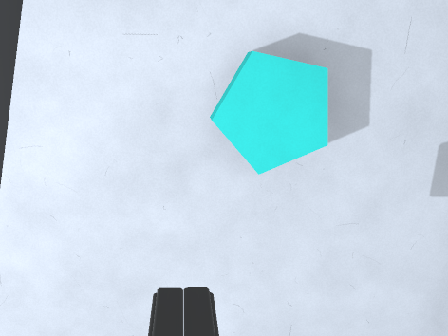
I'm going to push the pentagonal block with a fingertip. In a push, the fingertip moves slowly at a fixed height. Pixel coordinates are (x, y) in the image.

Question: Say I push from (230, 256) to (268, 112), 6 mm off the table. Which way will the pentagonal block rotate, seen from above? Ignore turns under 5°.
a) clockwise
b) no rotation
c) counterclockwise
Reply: b

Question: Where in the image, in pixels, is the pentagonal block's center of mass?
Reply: (272, 112)

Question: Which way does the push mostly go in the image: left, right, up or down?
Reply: up
